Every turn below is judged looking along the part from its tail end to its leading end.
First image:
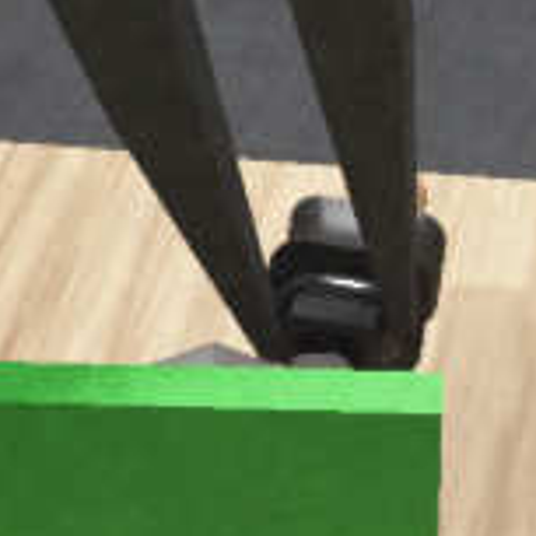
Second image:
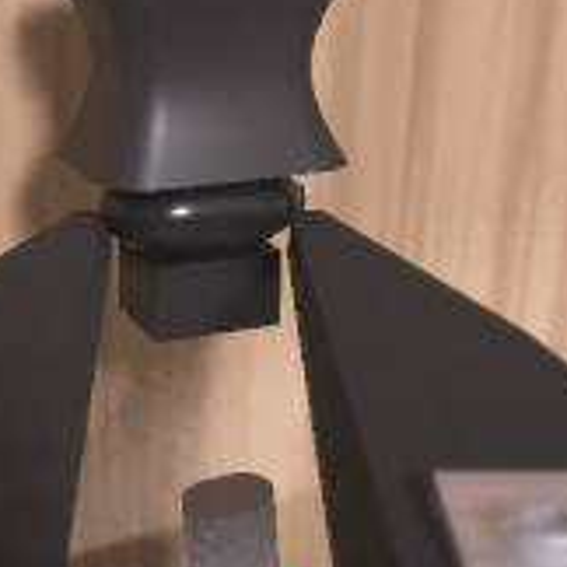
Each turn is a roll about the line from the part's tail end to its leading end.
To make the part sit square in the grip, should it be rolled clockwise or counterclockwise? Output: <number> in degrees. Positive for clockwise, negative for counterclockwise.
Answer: 22.0
